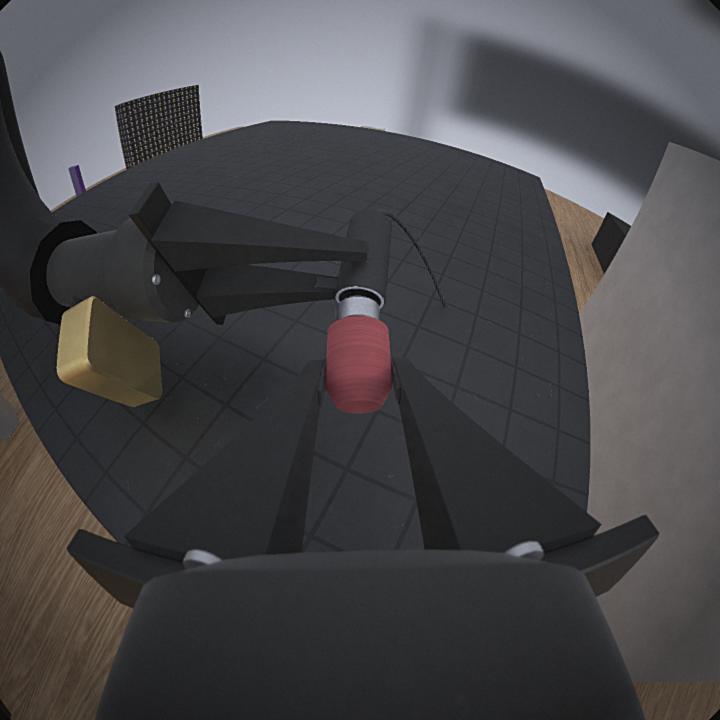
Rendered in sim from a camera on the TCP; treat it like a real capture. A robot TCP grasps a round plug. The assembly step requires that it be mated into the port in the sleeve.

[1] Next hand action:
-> Swing the round plug's rear end 7.5° left and 5.5° away from the camera, pivoting on its tip. Shift the round plug 0.7 mm right and 2.1 mm away from the camera. Then guide it straight in.

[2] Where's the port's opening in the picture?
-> (359, 300)

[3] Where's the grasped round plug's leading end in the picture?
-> (357, 304)

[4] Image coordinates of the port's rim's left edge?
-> (338, 297)

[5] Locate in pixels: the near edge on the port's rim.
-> (361, 288)

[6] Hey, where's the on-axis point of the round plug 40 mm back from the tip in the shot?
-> (359, 394)

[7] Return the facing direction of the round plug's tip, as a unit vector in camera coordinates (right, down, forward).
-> [-0.02, -0.90, 0.43]

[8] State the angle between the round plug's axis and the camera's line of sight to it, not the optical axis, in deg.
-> 54.5°

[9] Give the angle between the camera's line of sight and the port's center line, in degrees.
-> 58.8°

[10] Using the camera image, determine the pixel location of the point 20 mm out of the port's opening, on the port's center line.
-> (353, 341)

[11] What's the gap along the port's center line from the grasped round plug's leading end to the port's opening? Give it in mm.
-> 3.6 mm

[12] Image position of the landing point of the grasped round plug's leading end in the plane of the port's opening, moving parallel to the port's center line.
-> (358, 297)

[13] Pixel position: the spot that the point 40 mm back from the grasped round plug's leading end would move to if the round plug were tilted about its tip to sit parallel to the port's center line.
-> (344, 395)

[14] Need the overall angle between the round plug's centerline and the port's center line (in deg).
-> 9.3°
